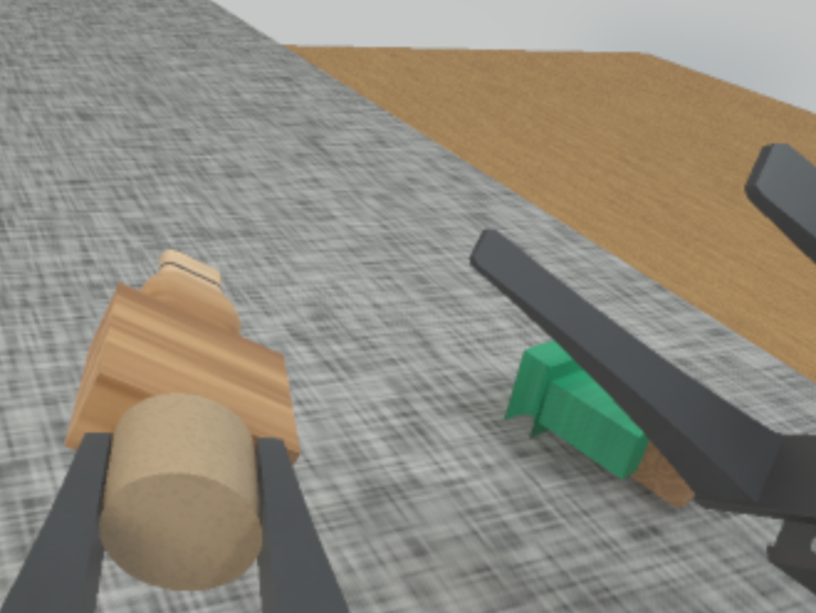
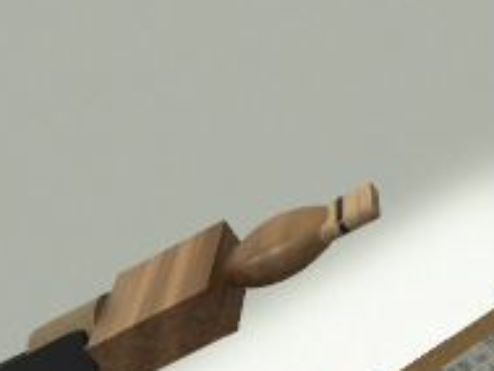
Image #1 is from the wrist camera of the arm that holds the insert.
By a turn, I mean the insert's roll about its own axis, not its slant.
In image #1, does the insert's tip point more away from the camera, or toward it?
Away
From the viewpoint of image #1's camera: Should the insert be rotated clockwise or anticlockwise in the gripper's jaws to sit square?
Anticlockwise
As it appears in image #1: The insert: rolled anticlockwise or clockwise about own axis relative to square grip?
Clockwise
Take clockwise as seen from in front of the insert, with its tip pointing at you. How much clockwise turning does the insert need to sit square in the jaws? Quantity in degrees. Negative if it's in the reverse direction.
+23
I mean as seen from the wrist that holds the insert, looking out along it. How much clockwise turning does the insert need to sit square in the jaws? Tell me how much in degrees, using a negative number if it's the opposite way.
-23
